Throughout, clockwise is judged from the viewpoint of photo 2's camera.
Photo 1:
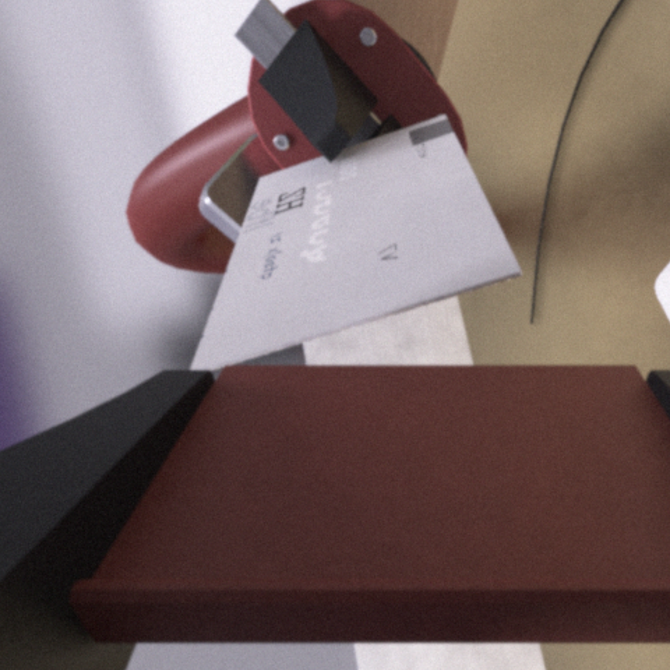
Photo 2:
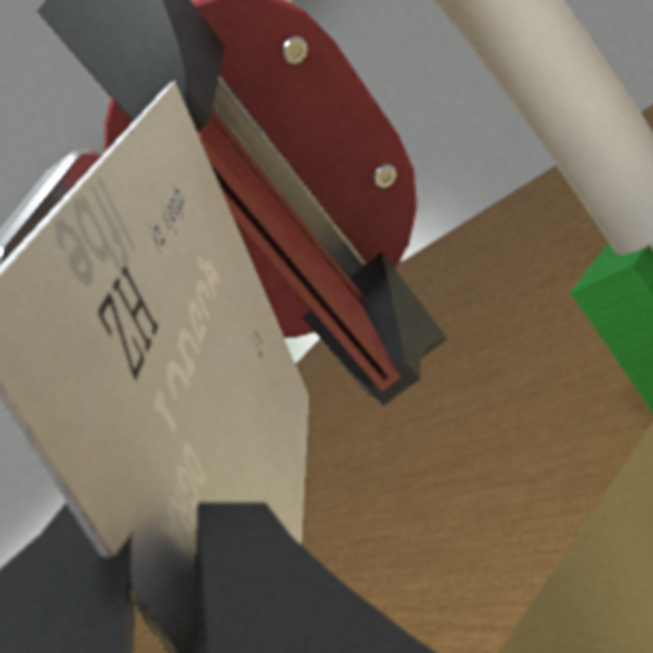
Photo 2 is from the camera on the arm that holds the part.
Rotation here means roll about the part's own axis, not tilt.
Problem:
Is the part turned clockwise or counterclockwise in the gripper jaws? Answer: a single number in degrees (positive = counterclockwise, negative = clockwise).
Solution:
27.5
